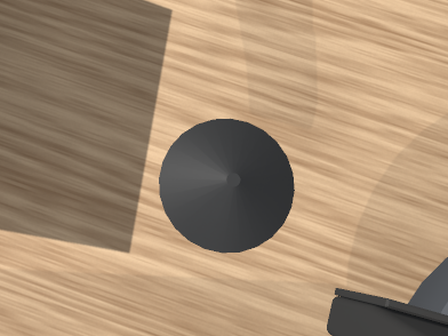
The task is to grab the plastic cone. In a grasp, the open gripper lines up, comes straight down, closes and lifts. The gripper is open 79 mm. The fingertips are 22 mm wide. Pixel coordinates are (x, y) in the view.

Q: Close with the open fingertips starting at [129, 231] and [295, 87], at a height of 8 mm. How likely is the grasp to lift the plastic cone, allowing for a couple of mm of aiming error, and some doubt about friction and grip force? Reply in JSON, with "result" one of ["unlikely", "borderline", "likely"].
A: {"result": "unlikely"}
